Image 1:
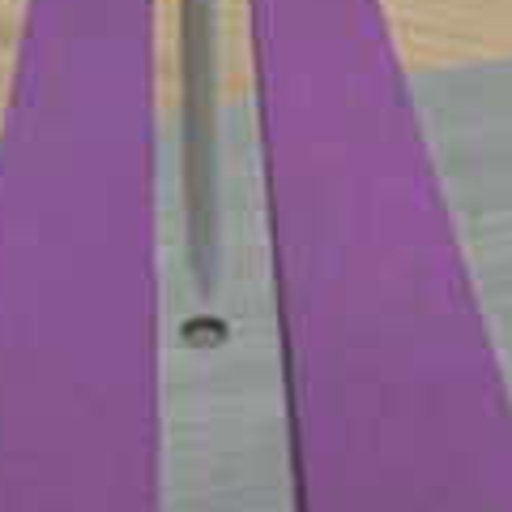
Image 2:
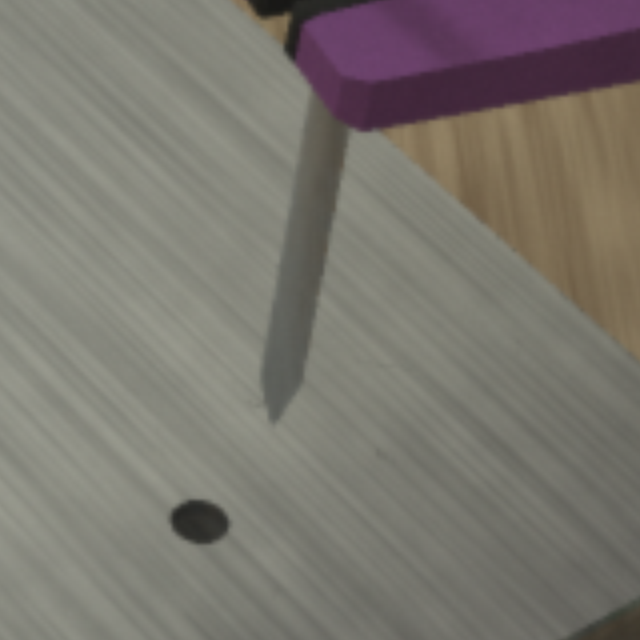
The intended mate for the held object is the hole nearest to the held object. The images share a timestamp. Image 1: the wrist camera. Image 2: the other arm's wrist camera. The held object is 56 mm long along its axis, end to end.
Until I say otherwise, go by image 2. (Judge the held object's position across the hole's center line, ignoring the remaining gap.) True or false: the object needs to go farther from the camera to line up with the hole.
False

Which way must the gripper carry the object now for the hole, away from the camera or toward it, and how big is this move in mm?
Toward the camera, 3.0 mm.

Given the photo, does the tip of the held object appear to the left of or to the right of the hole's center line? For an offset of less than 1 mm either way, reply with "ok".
Right

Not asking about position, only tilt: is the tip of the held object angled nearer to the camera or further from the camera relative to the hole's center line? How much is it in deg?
0°

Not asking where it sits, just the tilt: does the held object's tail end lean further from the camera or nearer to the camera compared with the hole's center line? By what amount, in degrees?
0°
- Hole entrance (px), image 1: (204, 333)
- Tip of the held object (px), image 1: (206, 301)
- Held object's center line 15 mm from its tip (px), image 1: (202, 159)
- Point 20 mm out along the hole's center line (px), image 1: (198, 153)
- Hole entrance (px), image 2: (199, 521)
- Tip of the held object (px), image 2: (272, 423)
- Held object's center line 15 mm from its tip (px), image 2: (300, 271)
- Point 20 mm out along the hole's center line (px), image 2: (232, 327)
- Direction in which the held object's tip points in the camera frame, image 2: [-0.03, 0.66, 0.75]
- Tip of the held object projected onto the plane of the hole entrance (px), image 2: (258, 501)
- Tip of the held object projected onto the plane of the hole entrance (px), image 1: (208, 375)
